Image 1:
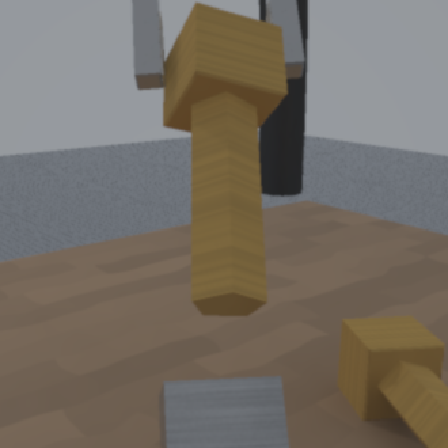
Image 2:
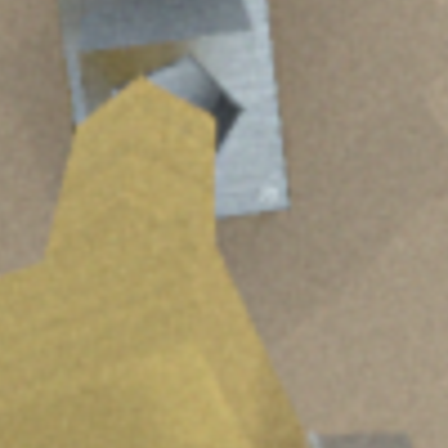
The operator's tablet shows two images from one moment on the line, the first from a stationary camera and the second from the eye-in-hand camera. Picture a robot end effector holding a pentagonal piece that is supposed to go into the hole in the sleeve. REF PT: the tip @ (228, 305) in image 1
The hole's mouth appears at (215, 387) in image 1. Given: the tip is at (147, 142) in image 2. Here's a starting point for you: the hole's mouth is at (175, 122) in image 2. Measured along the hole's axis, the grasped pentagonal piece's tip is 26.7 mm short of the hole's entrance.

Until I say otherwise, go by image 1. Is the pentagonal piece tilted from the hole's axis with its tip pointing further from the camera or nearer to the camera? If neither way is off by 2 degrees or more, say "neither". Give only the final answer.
Nearer
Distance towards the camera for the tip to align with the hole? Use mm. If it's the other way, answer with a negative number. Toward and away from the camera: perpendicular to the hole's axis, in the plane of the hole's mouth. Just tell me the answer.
-3.9
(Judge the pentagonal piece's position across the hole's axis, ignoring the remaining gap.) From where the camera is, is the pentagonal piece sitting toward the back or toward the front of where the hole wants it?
front
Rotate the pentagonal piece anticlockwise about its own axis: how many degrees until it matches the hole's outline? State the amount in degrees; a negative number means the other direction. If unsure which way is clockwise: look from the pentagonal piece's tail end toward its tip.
-16.1
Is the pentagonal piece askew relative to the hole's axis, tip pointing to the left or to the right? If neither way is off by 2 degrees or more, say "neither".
Left
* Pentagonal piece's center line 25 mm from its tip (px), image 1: (226, 240)
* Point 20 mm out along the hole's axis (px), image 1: (211, 328)
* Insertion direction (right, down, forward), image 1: [0.06, 0.92, -0.38]
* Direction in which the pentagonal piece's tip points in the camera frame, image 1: [0.00, 0.89, -0.46]
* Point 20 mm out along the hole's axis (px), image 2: (179, 151)
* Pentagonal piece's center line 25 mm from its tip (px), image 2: (141, 195)
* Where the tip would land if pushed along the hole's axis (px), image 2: (145, 103)
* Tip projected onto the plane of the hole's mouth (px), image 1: (235, 384)
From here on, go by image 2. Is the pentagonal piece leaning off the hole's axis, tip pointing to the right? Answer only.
Yes
